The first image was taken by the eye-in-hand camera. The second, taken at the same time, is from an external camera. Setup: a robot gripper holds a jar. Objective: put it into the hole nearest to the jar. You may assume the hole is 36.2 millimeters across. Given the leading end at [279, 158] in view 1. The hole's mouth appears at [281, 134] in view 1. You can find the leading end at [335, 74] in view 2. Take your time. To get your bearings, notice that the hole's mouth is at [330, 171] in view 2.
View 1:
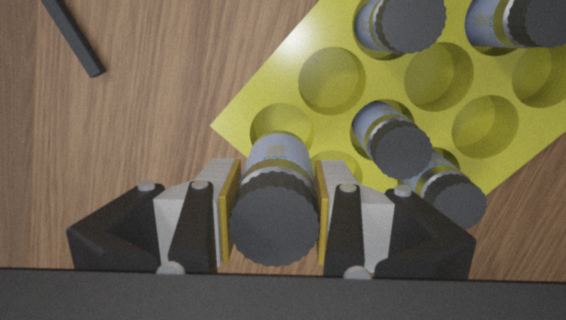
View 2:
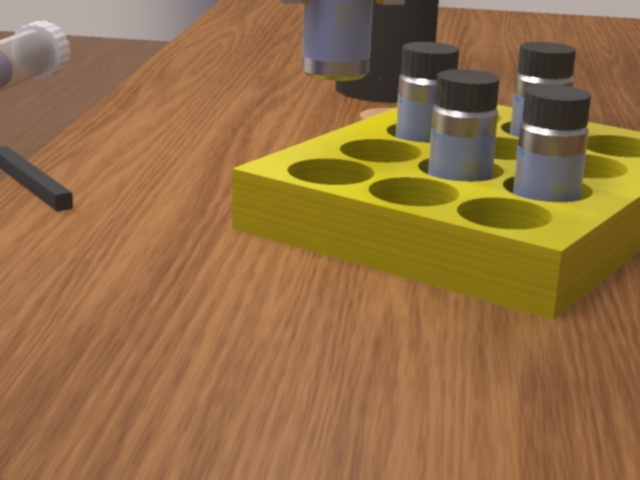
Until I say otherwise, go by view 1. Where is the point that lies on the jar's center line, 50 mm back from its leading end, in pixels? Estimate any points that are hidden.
[275, 206]
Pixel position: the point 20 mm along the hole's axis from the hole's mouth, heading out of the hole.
[280, 145]
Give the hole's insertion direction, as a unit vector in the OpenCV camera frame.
[0.02, -0.33, 0.94]
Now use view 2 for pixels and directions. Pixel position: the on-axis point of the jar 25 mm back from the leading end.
[338, 12]
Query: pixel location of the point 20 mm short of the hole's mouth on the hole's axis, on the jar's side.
[332, 124]
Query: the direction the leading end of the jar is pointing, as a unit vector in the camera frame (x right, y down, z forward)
[-0.04, 0.94, 0.34]
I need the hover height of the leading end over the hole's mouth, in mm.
40.6 mm
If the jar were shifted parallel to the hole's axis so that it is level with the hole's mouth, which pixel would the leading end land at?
[330, 171]
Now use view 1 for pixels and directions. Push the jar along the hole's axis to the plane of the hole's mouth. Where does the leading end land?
[281, 134]
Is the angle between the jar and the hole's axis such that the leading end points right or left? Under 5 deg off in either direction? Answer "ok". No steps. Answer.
ok
